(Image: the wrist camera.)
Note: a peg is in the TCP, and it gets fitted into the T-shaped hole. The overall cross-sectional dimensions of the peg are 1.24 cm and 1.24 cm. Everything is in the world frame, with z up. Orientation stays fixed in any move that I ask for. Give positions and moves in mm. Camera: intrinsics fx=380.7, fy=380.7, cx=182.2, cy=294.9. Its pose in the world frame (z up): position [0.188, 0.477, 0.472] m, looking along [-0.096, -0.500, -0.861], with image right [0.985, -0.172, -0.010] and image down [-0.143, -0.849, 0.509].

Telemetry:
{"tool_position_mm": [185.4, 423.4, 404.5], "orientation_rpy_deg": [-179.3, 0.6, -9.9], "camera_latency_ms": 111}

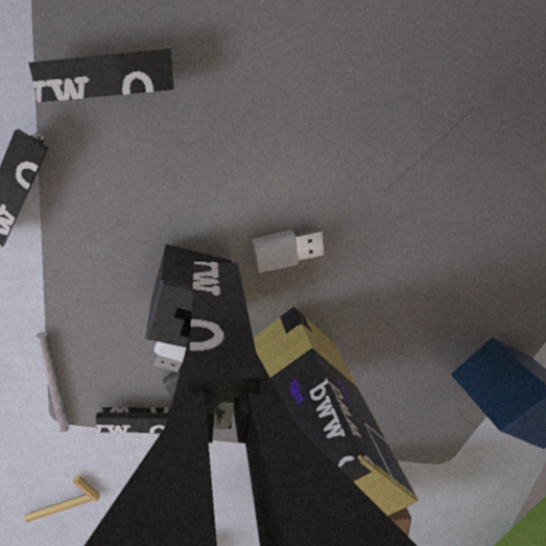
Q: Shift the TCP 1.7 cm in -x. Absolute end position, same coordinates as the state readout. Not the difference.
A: [168.4, 423.4, 404.5]
